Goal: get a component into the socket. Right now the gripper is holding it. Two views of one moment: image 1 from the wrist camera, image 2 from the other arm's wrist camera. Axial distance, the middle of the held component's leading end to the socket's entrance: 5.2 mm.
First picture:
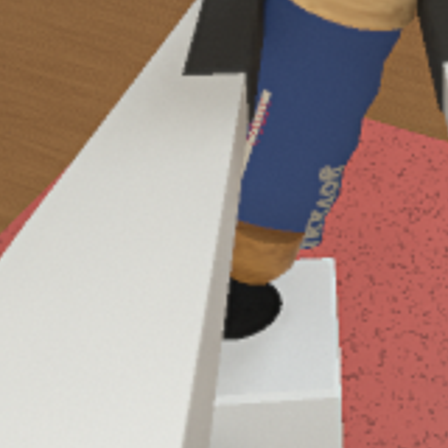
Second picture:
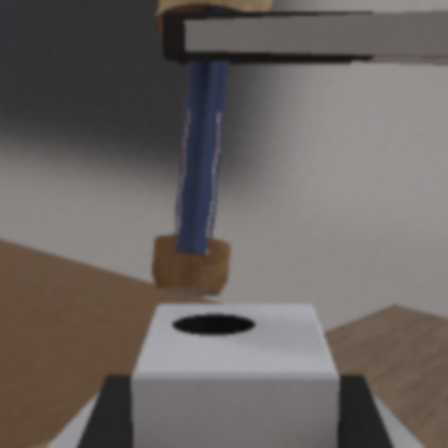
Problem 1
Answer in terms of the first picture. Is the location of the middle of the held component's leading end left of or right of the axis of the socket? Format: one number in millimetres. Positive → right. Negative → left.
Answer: 3
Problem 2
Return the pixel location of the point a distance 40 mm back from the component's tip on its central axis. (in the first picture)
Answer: (327,33)
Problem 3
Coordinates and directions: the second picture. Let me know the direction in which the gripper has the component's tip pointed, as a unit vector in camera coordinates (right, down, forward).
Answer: [-0.09, 0.99, -0.06]
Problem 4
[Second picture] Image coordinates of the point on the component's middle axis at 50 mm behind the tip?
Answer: (213,14)
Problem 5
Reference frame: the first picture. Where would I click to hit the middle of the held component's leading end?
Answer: (248,257)
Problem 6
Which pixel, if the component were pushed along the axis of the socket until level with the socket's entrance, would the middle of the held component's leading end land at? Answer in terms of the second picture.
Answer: (189,320)
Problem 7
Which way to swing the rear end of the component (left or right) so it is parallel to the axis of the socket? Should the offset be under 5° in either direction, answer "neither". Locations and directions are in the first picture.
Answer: left
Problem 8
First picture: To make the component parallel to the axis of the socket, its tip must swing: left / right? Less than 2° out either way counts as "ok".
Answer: right
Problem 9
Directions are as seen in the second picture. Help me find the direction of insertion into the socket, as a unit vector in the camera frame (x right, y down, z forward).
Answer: [0.00, 0.96, 0.29]
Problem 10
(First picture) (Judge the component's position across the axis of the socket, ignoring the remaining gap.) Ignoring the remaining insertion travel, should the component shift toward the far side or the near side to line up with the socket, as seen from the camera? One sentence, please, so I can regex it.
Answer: It should shift toward the near side.
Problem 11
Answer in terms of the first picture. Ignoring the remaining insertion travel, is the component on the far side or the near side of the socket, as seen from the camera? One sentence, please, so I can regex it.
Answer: It is on the far side.
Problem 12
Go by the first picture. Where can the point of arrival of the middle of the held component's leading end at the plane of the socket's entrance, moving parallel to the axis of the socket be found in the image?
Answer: (250,286)
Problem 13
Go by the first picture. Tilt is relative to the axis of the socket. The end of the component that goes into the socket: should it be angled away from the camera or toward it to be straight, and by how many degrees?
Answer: Toward the camera, 8°
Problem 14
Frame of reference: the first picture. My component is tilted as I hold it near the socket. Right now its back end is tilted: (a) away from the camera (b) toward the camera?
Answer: b
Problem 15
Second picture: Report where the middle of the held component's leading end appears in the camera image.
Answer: (188,291)
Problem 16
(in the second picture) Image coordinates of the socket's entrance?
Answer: (213,324)
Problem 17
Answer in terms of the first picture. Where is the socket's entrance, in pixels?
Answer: (232,306)
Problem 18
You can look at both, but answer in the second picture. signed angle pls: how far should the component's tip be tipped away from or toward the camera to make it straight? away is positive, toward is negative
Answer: +20°
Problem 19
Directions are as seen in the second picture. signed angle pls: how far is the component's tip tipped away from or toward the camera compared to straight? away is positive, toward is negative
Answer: -20°
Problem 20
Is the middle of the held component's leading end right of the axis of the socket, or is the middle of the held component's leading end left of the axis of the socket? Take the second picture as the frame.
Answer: left
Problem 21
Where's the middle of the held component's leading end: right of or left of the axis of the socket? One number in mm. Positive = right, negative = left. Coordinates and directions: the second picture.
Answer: -4
